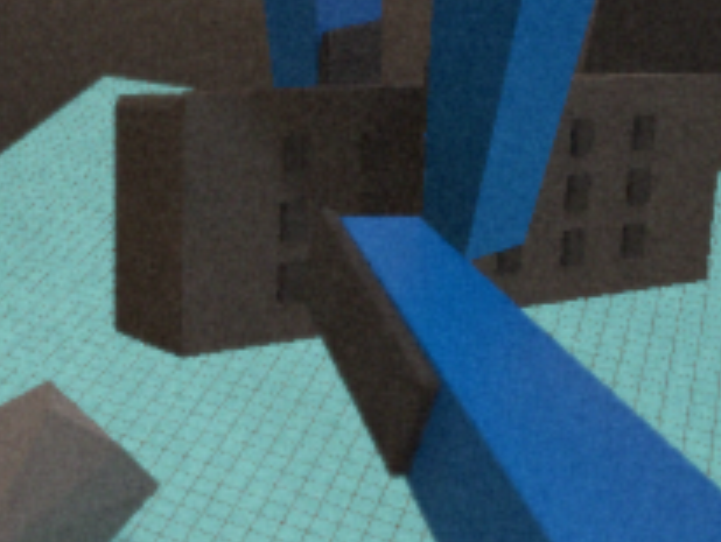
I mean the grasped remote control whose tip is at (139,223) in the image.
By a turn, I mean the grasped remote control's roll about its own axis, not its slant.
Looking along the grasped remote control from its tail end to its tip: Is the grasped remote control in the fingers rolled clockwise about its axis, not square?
Yes

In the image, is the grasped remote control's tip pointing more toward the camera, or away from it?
Toward

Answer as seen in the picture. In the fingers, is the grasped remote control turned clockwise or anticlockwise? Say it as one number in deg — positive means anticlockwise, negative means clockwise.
10
